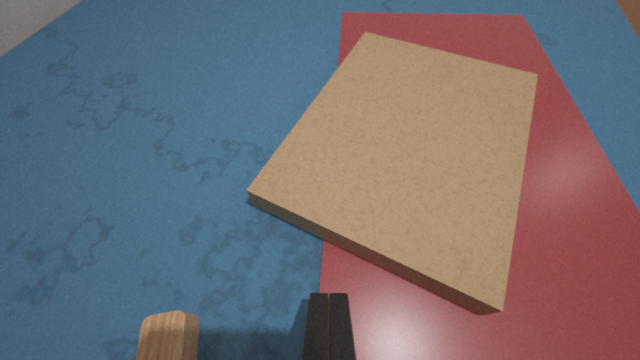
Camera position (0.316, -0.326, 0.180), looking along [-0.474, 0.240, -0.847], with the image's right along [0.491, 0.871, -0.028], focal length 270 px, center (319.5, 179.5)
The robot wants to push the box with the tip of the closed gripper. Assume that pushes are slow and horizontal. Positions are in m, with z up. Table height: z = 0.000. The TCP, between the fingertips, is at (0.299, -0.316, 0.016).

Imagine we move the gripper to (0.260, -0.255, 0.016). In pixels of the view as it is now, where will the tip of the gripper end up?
(378, 202)

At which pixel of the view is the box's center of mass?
(407, 134)

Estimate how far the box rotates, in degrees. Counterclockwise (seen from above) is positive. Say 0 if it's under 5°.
0
